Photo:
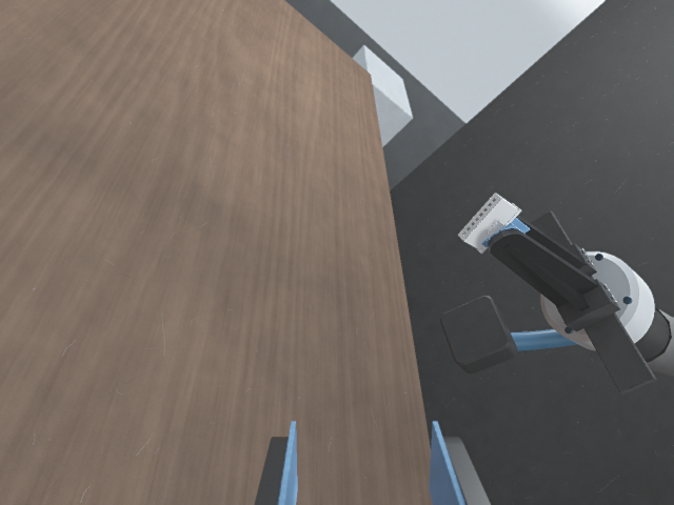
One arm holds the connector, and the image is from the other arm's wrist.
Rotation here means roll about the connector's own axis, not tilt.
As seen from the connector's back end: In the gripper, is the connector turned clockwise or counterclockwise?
clockwise
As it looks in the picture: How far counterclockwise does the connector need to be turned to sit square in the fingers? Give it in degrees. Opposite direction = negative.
-16
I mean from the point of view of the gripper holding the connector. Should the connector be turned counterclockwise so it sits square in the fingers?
yes
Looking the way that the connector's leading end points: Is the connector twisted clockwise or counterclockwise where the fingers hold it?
clockwise
